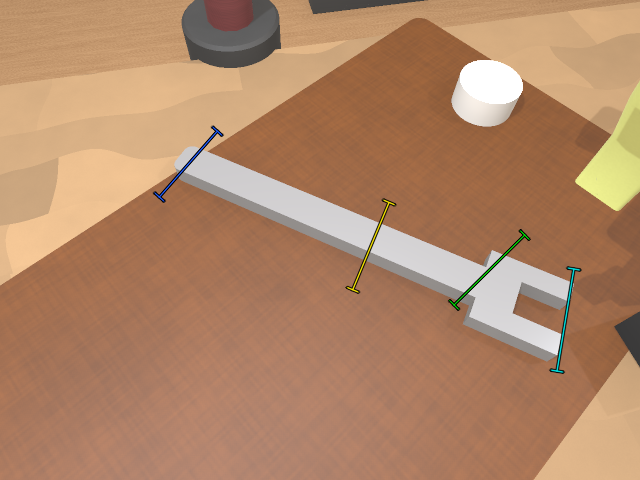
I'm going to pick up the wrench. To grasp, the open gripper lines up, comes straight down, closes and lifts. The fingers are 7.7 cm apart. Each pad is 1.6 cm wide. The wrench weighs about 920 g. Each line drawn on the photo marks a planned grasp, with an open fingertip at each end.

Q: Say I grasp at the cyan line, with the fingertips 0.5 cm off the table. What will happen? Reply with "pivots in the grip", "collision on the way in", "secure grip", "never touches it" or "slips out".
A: pivots in the grip
